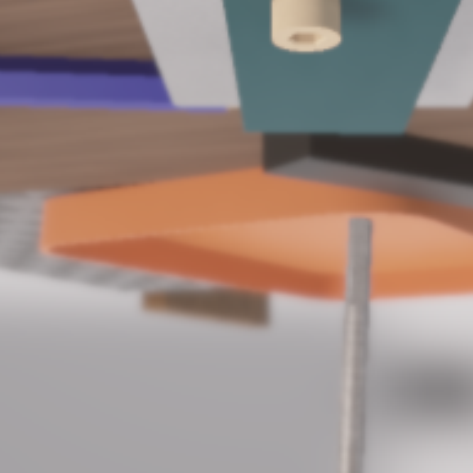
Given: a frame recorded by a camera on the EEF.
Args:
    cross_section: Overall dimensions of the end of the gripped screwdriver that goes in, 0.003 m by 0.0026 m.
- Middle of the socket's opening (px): x=306, y=39
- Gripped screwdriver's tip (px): x=361, y=218
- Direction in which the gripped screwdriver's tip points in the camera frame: [0.07, -0.95, 0.32]
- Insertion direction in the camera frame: [0.01, -0.92, 0.38]
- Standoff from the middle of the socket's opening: 1.32 cm
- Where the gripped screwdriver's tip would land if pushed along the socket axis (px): x=358, y=112
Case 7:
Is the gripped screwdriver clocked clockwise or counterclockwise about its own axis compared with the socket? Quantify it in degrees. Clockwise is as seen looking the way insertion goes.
Unclear from this view: somewhere between 18° clockwise and 27° counterclockwise. I'd look again from closer, or from another side.
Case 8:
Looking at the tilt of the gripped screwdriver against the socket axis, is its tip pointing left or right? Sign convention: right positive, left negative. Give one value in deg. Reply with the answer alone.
4
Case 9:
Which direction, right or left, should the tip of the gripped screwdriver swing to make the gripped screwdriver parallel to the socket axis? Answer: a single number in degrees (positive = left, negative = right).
4
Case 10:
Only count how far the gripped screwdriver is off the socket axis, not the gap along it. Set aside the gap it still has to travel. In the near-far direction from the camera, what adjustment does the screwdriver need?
Move it nearer the camera.
